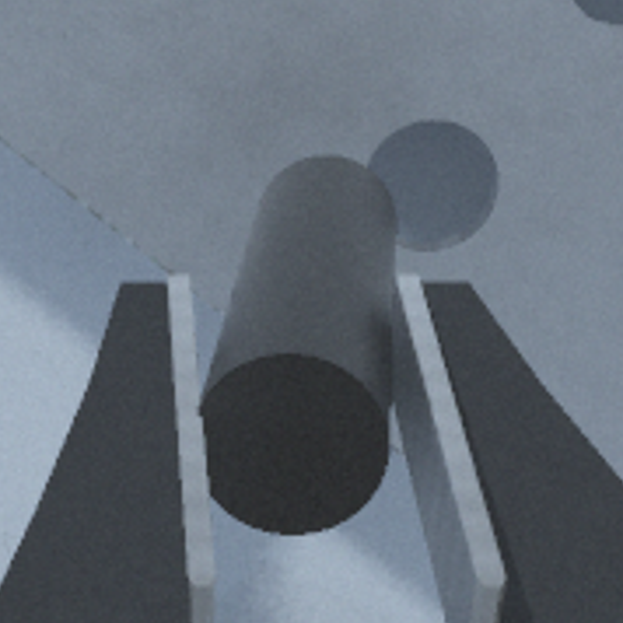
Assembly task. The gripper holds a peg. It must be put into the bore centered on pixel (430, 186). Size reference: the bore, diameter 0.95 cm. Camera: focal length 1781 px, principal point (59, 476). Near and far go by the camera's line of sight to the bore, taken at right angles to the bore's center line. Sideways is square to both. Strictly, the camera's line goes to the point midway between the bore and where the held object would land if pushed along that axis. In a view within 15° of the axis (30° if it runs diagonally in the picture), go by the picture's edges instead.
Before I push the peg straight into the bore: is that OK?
Not yet. Tilt the peg's rear end 5° right, pivoting on its tip. Move the peg 7.4 mm right and 3.1 mm farther from the camera. Then guide it straight in.
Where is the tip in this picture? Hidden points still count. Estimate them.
(325, 224)
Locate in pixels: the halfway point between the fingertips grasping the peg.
(288, 321)
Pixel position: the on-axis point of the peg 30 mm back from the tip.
(298, 388)
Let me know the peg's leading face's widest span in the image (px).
141 px
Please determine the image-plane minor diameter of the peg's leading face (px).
135 px
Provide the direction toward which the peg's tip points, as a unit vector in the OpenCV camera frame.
[0.18, -0.40, 0.90]
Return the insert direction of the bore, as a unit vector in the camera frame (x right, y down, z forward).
[0.08, -0.40, 0.91]
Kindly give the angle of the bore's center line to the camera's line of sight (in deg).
16°
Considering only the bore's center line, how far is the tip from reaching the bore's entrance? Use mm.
11.1 mm
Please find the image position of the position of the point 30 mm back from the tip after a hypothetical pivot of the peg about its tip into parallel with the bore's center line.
(358, 387)
